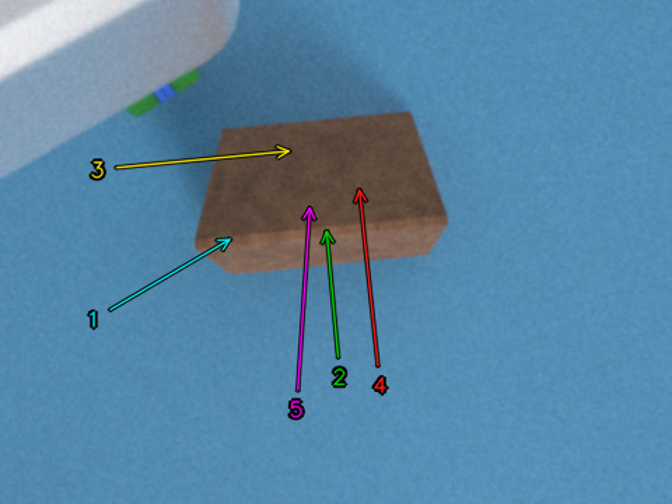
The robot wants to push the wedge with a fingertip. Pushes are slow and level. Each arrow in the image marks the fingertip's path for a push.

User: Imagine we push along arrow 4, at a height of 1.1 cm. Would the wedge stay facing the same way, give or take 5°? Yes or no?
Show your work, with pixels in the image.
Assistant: The push goes from [377, 366] to [359, 190].
In the image, it goes mostly up.
The center of mass is at [323, 200]. Projected to the push's height, it's at [324, 204].
The push's line passes right of the center of mass.
Pushing up, right of the center of mass, turns it counterclockwise.
Answer: No
